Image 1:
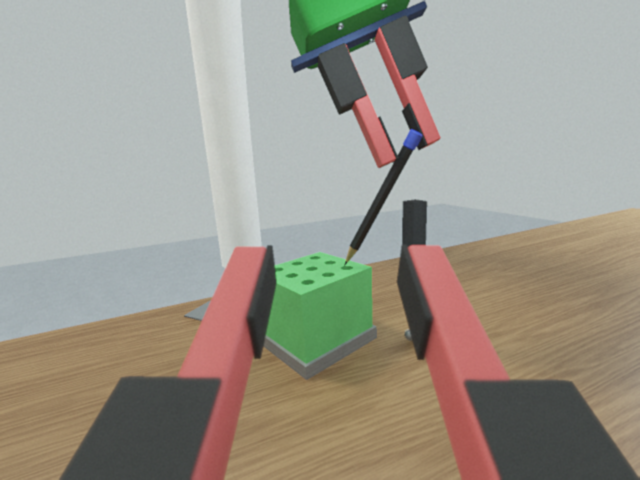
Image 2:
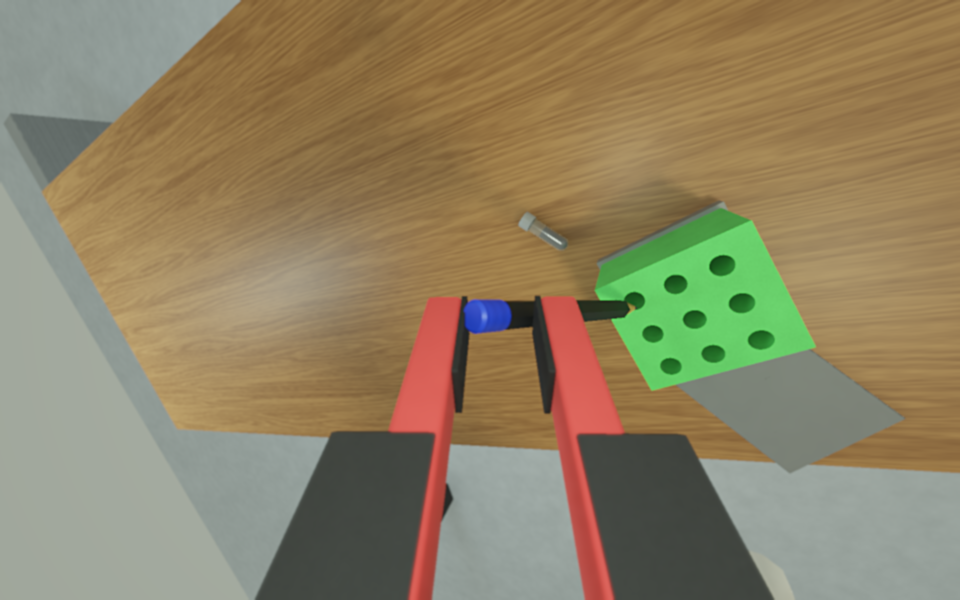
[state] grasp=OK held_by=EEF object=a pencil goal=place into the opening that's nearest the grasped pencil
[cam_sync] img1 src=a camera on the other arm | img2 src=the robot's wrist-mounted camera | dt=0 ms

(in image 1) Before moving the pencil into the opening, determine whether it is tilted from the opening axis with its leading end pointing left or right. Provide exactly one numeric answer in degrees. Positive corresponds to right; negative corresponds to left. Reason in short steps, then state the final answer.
Leading end at (344, 265)
50 mm back along its center line: (368, 220)
If it were straight, that would be at (342, 212)
The difference has a component of 25.7 px right
At about 1.14 px/mm, that's 25.7 / 1.14 = 22.5 mm
Its tail end leans asin(22.5 / 50) = 27° that way, so its leading end points left
Answer: -27
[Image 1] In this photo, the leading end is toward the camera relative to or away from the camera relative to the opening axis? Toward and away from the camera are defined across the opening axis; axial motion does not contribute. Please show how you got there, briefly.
Image 1: leading end at (344, 265), opening at (346, 267)
Image 2: leading end at (635, 307), opening at (634, 301)
Let g be the gap along the axis, d the offset away from image 1's camera, and s the offset to the right in image 1
s ≈ -2.0 mm
In image 1 it looks 2.3 mm out along the axis: 0.94 g + 0.34 d = 2.3
In image 2 it looks 4.1 mm out along the axis: 0.35 g + 0.88 d - 0.34 s = 4.1
Solving: g = 1.2 mm, d = 3.4 mm
Answer: Away
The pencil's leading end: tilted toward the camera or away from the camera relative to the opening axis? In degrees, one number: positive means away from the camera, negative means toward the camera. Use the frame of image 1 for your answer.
11
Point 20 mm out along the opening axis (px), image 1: (346, 247)
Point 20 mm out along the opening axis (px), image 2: (635, 313)
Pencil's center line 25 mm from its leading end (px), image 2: (617, 308)
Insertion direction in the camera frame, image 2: [0.38, -0.32, 0.87]
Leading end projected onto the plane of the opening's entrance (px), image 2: (635, 307)
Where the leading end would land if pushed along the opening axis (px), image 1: (344, 266)
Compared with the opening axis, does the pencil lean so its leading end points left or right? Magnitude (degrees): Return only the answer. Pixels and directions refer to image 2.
21° right
